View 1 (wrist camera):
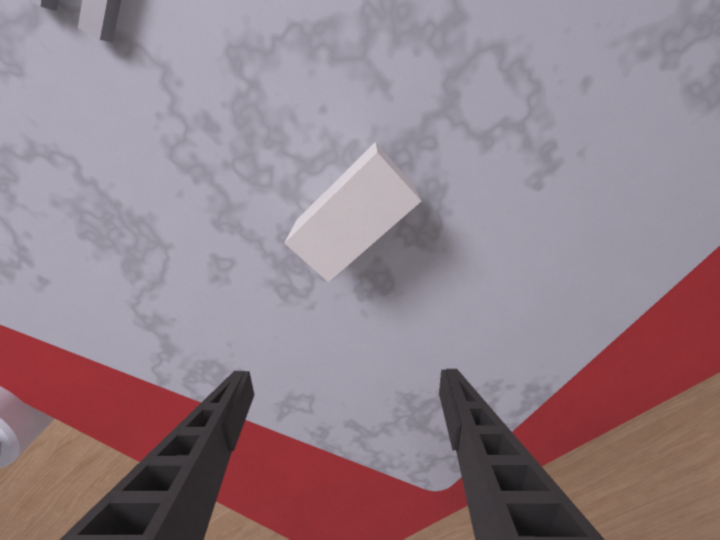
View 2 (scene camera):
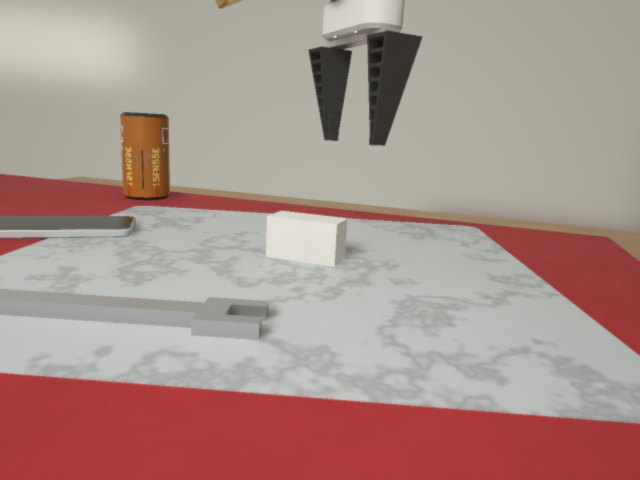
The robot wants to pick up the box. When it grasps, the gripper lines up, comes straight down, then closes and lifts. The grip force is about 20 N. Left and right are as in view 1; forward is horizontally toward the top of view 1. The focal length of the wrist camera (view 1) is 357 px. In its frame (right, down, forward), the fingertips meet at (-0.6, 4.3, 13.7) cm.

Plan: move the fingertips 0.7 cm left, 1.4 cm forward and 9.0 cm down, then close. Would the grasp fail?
Yes
